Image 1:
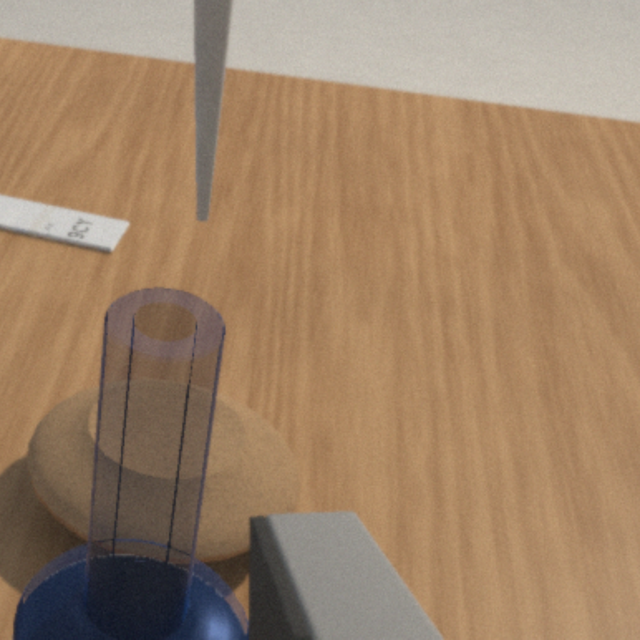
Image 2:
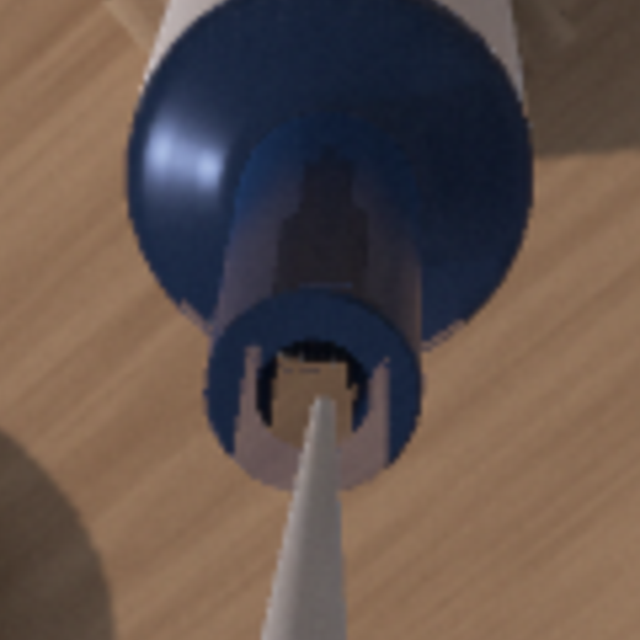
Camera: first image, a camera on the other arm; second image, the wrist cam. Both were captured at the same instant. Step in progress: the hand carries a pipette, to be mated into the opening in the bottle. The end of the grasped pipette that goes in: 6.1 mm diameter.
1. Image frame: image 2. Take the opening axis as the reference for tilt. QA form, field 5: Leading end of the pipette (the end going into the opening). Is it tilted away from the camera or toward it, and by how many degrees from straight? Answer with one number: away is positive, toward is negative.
-6°
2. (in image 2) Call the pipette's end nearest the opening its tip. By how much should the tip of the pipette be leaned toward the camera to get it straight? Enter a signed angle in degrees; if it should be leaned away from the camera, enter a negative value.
-6°
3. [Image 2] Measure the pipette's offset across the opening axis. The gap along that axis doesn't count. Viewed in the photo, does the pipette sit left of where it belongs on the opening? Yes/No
No
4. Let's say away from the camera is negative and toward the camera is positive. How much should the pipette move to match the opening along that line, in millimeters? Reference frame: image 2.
-5.2 mm
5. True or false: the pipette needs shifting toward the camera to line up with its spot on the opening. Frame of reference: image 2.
False
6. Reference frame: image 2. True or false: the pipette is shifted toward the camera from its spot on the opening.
True
